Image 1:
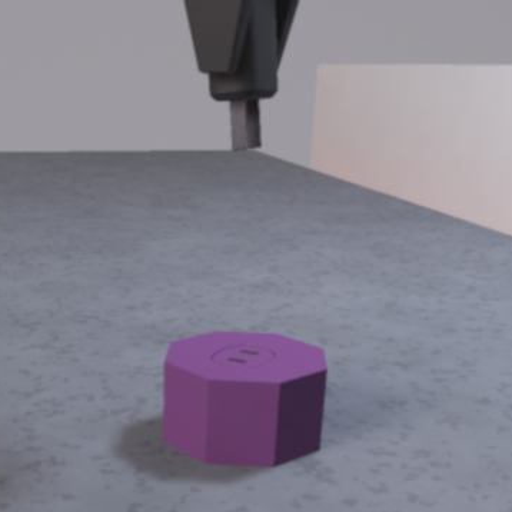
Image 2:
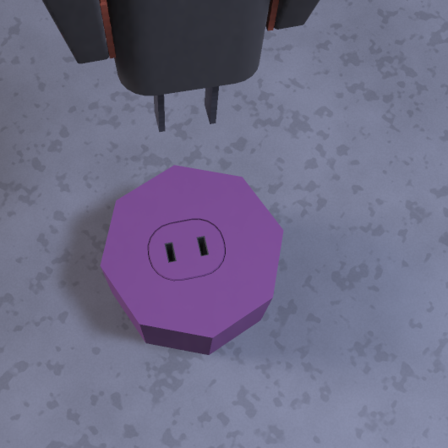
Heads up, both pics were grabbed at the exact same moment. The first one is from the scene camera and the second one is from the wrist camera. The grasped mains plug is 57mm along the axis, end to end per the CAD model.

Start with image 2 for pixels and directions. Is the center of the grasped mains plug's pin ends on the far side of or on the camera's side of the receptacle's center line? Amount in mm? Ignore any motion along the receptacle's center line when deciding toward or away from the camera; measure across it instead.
3.1 mm to the far side
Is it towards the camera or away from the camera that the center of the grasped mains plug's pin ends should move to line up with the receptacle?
Towards
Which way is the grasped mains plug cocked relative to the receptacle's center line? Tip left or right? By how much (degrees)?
1° left
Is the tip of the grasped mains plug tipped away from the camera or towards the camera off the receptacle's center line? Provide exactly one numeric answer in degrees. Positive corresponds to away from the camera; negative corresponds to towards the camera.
-8
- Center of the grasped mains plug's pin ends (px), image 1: x=247, y=149
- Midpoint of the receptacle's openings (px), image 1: x=243, y=356
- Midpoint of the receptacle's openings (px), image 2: x=186, y=249
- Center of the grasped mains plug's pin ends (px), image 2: x=185, y=118
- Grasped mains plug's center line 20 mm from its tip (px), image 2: x=186, y=55
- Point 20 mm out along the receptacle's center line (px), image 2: x=186, y=229
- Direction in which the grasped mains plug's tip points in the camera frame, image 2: [-0.01, 0.39, 0.92]
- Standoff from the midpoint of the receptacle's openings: 83.7 mm
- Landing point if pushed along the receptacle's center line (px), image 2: x=185, y=241
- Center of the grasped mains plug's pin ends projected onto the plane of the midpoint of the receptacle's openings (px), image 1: x=236, y=355
